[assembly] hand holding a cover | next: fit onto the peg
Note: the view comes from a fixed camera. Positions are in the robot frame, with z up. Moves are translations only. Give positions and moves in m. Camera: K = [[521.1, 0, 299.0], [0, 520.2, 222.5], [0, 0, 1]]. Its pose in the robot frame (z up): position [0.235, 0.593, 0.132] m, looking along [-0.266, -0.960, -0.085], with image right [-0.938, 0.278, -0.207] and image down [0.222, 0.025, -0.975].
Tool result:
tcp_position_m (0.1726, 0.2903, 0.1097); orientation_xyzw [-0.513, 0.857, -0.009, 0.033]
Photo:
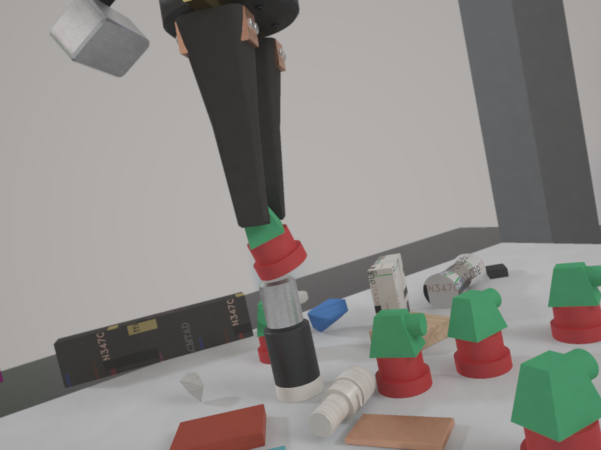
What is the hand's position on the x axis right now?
0.1726
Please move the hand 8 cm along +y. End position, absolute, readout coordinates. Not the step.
(0.1726, 0.3703, 0.1097)
